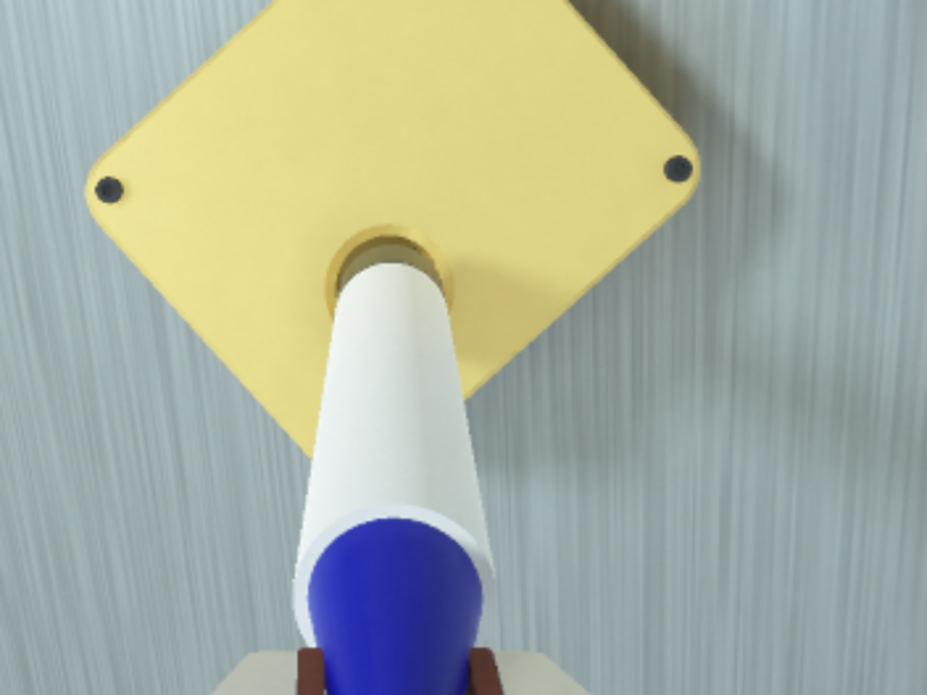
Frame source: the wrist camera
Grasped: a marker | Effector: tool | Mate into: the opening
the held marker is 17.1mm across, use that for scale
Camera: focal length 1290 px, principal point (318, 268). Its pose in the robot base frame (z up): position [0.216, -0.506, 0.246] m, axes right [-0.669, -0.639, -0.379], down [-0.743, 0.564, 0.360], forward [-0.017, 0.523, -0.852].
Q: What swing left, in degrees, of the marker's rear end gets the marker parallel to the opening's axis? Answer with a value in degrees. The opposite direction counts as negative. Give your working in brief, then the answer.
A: Leading end at (391, 294)
50 mm back along its center line: (392, 390)
If it were straight, that would be at (412, 312)
The difference has a component of 19.8 px left
At about 7.97 px/mm, that's 19.8 / 7.97 = 2.5 mm
Its rear end leans asin(2.5 / 50) = 3° that way, so its leading end points right
Final answer: -3
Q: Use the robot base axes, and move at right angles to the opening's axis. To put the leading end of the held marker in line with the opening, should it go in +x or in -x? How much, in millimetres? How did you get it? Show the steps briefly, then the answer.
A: Move right ≈ 0.3 mm, along [-0.67, -0.64, -0.38]
Move down in the image ≈ -0.5 mm, along [-0.74, 0.58, 0.34]
x: 0.3 × -0.67 + -0.5 × -0.74 = 0.2 mm
Final answer: +x, 0.2 mm
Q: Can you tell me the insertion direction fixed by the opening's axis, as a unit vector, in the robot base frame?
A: [0.00, 0.51, -0.86]
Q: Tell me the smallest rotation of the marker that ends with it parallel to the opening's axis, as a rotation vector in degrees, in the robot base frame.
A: [10, 6, 3]
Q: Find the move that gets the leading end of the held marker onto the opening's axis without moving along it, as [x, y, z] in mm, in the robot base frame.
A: [0.1, -0.5, -0.3]
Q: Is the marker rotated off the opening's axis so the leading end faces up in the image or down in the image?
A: up
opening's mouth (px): (389, 289)
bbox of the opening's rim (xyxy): [336, 235, 443, 342]
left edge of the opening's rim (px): (335, 289)
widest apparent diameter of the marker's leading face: 92 px
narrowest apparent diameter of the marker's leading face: 89 px
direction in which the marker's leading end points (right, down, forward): [0.05, -0.22, 0.97]
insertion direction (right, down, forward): [0.00, -0.02, 1.00]
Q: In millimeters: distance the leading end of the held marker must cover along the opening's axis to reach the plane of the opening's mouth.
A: Unclear from nearly end-on: probably 0 to 23 mm. A look from the side would help.
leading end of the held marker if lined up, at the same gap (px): (393, 291)
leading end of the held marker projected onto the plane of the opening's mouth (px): (387, 291)
